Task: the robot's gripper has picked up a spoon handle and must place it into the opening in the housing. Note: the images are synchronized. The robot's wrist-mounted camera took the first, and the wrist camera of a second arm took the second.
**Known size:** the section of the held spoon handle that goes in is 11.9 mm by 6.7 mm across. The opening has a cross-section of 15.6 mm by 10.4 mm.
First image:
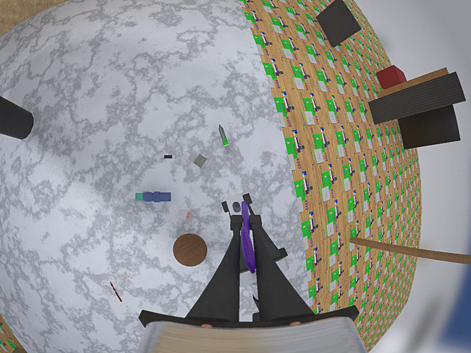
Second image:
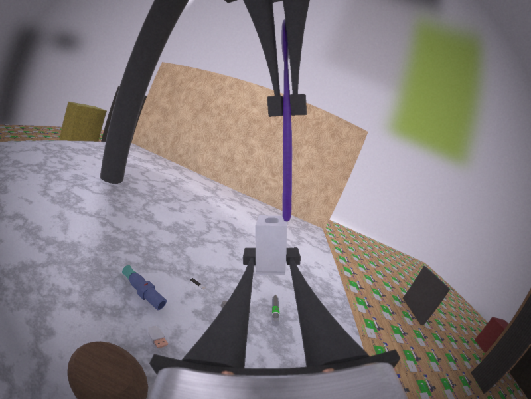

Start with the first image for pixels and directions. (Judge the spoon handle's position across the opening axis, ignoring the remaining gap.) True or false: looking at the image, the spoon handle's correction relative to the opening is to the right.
False
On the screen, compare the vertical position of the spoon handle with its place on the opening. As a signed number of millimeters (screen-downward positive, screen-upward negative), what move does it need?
+3.6 mm
